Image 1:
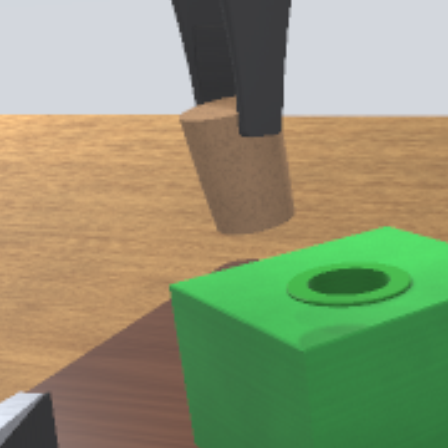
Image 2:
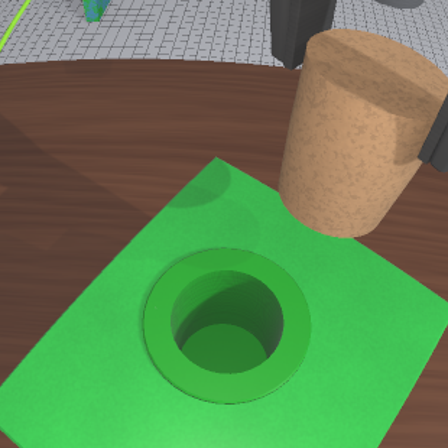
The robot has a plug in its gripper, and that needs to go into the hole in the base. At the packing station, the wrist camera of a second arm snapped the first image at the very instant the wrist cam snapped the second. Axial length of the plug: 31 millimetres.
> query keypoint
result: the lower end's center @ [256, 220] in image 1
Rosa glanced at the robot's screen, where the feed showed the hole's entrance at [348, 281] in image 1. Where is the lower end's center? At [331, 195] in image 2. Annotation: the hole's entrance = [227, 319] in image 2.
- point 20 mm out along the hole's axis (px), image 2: [231, 275]

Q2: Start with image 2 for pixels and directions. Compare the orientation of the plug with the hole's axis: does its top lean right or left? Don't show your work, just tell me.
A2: right
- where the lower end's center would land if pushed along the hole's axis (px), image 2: [311, 253]
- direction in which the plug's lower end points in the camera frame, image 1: [0.17, 0.85, 0.49]
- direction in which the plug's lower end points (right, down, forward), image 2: [-0.14, 0.44, 0.89]
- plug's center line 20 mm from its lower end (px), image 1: [238, 148]
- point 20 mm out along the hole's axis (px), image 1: [344, 214]

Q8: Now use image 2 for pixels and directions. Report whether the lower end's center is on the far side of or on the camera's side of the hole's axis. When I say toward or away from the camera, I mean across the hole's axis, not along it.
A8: far side
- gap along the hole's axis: 22.8 mm
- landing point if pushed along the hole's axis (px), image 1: [264, 298]
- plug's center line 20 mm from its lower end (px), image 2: [364, 119]

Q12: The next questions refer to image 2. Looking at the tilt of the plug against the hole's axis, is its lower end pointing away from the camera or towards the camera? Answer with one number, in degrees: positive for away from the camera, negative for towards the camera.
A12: -7

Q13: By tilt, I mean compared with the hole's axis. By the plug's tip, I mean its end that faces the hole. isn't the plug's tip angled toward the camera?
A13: yes

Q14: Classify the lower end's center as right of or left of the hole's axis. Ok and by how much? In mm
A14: 14.9 mm right

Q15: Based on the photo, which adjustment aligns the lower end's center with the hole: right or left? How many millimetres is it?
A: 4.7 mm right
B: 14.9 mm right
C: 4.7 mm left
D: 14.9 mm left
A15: D

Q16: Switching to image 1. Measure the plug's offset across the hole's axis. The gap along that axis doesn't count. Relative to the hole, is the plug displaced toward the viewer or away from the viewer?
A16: Toward the viewer

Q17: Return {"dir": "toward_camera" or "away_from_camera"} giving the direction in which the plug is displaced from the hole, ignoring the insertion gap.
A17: {"dir": "toward_camera"}
